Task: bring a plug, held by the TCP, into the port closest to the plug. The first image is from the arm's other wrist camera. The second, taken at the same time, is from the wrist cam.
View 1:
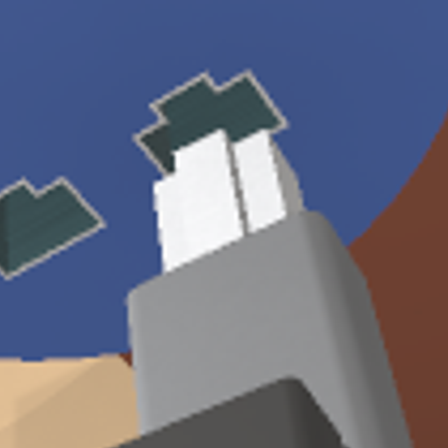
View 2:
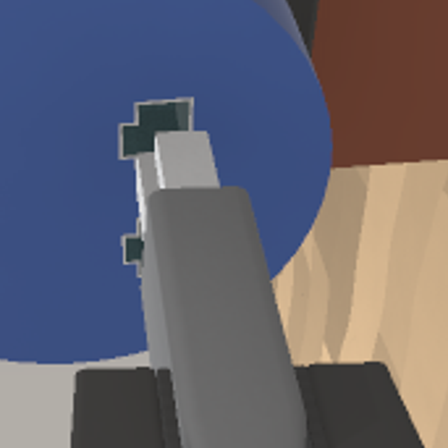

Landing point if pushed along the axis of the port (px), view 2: x=172, y=137
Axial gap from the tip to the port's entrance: 6.1 mm
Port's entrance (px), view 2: x=163, y=138
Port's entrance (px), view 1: x=210, y=130
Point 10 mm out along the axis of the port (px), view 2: x=171, y=184
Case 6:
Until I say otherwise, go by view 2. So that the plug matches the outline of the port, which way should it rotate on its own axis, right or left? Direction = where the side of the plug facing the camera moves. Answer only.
Left
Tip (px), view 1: x=224, y=178
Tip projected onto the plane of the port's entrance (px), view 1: x=216, y=138
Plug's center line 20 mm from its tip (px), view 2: x=196, y=270
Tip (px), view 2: x=177, y=165
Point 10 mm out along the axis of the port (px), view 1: x=222, y=197
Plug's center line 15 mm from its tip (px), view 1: x=245, y=289
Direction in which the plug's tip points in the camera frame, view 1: [0.01, -0.71, 0.70]
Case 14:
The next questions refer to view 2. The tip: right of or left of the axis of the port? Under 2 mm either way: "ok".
ok
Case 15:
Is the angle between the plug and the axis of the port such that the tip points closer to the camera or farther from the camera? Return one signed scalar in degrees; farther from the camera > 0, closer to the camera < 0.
0
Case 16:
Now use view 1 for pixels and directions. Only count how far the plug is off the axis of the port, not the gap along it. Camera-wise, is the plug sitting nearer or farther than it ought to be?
farther
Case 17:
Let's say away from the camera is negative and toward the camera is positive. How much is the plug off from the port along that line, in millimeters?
-1.1 mm
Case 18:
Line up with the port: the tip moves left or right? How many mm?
0.5 mm left
